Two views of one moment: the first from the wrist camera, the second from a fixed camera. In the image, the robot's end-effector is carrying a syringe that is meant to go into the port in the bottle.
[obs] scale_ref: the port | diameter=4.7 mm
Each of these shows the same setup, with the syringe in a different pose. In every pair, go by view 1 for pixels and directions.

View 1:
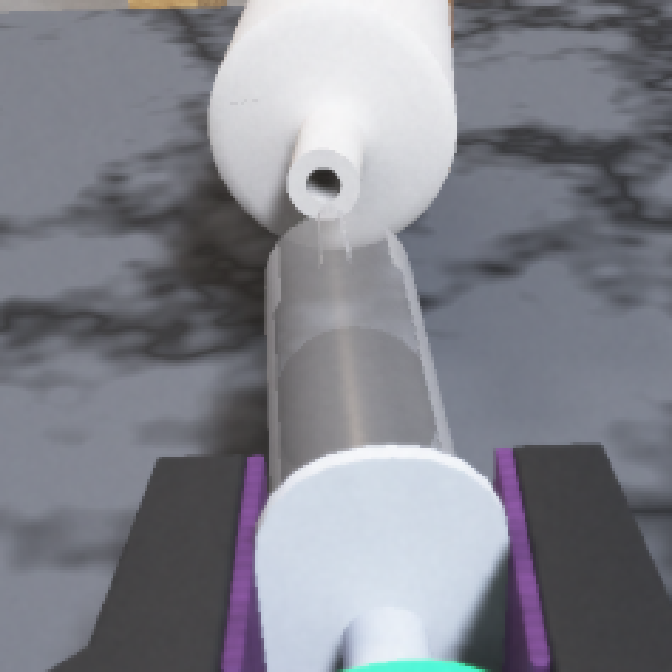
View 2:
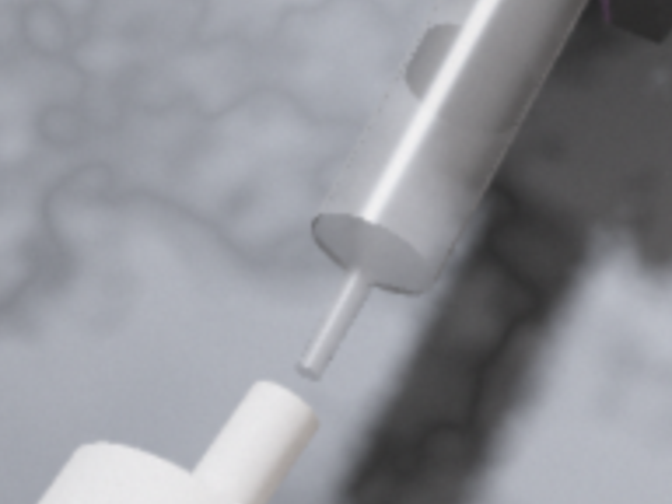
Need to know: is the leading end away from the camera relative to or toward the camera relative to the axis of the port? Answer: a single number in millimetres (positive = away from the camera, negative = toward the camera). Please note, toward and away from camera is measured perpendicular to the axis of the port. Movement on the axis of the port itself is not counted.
1.8
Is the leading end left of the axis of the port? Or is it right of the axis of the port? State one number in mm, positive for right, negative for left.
1.4

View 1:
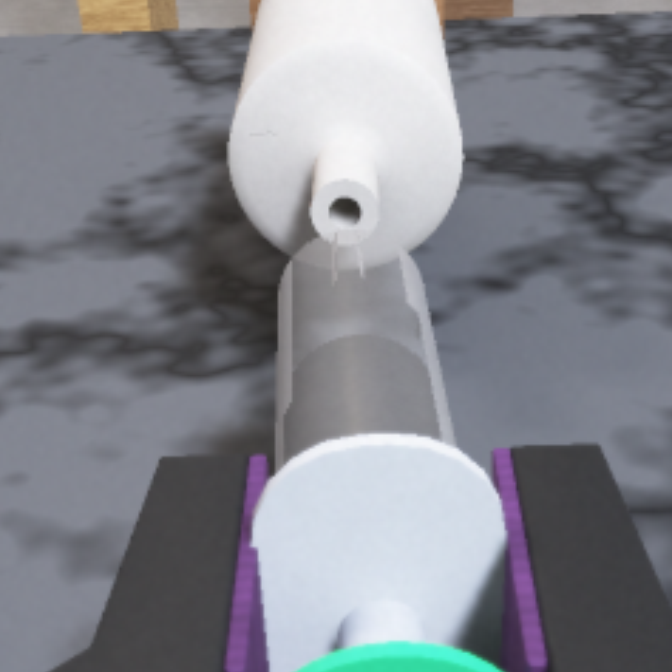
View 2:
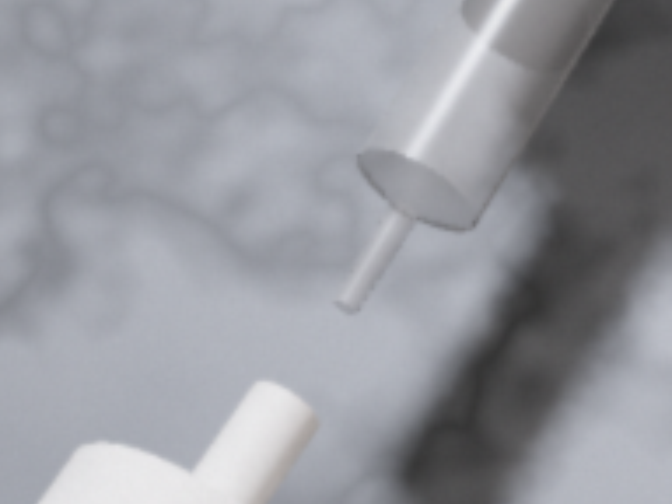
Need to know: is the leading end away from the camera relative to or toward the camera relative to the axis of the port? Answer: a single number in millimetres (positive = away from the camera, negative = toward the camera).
-2.1
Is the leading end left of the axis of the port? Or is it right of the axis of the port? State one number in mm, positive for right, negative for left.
0.2

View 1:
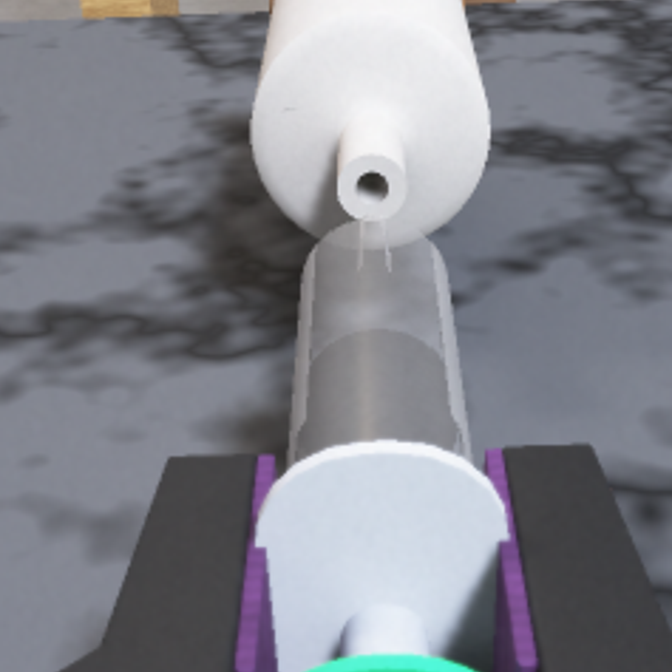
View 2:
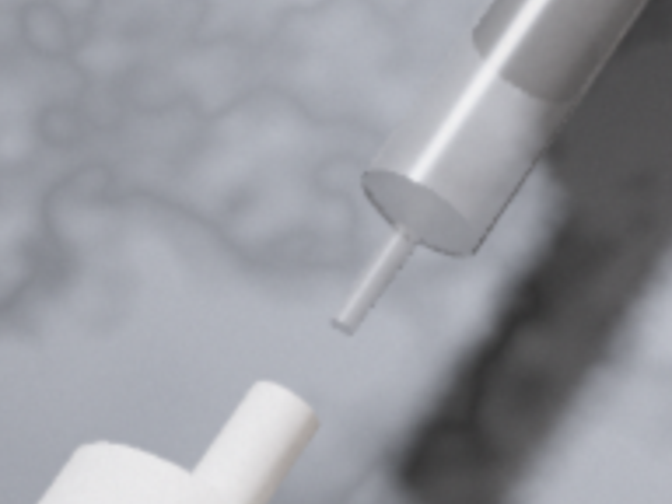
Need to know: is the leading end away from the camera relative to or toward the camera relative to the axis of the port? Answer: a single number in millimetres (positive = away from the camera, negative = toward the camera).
0.0
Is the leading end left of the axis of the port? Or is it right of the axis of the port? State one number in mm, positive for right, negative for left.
0.0

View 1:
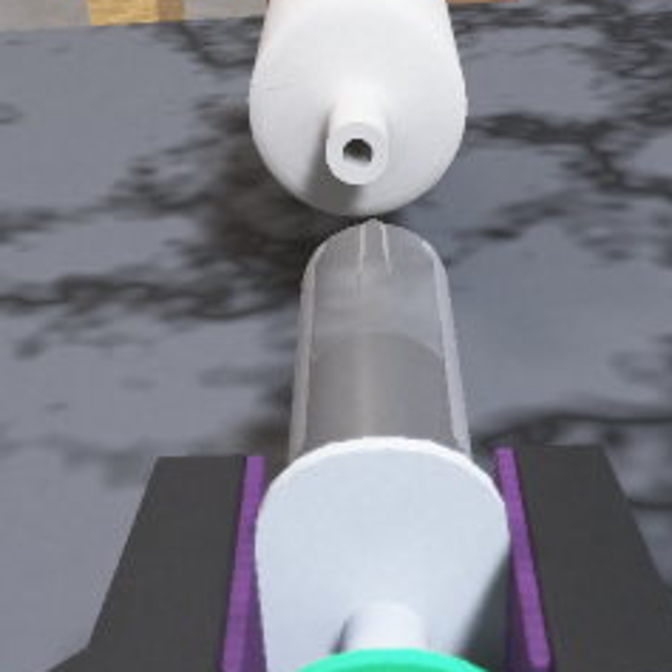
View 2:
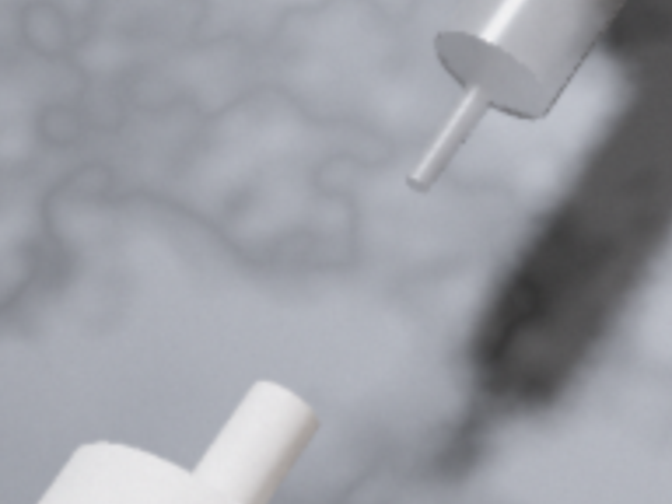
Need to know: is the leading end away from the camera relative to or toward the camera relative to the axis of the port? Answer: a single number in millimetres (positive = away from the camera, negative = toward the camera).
-1.4
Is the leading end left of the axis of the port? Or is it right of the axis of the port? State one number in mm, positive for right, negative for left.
2.1
